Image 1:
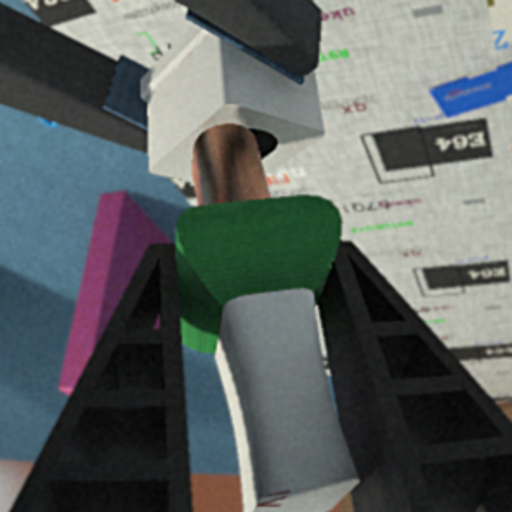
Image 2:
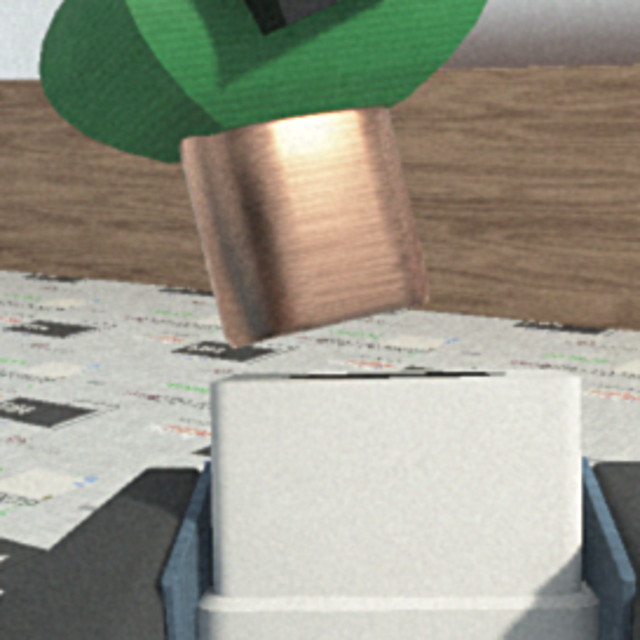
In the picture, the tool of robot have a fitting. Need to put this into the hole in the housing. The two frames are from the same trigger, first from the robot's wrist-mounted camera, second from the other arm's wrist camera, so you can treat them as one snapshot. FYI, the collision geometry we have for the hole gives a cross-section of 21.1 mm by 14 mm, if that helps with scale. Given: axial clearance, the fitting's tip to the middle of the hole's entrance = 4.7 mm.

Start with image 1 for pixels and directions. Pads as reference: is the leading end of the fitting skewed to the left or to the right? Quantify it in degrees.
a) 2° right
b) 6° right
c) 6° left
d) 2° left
c
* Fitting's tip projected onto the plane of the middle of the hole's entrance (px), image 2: (332, 379)
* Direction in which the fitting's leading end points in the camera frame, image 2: [0.23, 0.97, 0.05]
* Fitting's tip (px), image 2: (331, 325)
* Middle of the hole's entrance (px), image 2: (394, 375)
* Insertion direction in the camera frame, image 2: [0.02, 1.00, 0.06]
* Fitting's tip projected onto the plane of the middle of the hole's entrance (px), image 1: (220, 133)

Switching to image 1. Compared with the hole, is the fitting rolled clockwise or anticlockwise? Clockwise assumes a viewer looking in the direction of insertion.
Anticlockwise

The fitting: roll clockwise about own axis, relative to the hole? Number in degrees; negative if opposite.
-28

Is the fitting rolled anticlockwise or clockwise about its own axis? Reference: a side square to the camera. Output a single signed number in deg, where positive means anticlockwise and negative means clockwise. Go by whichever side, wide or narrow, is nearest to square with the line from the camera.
-12
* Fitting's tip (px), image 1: (222, 154)
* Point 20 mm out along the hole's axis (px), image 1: (241, 242)

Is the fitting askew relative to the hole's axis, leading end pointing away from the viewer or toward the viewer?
Away

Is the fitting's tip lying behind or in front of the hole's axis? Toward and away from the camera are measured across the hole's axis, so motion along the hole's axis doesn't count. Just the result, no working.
In front

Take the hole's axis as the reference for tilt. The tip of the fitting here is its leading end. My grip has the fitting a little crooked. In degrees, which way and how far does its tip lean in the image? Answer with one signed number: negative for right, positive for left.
7°

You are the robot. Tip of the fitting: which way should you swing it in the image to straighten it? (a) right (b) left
a
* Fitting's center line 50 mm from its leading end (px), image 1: (276, 396)
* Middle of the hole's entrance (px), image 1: (234, 152)
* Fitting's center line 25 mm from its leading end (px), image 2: (265, 45)
